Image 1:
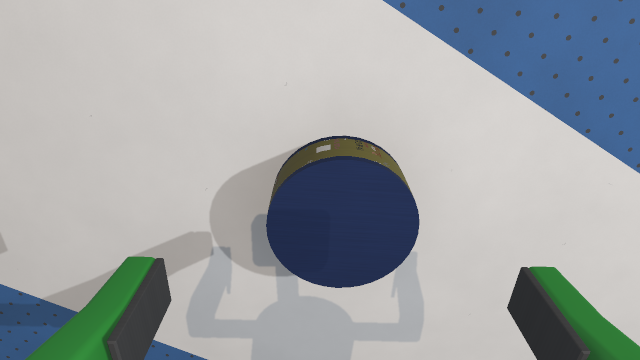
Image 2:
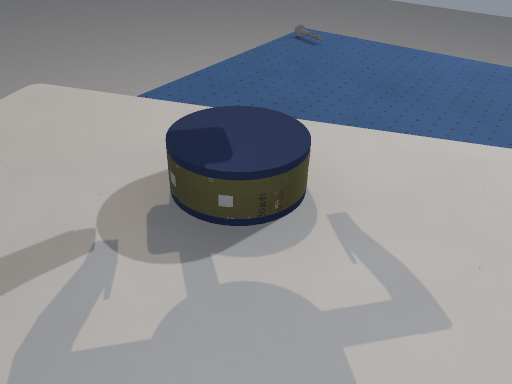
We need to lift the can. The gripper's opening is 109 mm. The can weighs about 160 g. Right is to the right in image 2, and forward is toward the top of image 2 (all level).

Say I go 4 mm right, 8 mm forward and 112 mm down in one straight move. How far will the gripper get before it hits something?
All the way
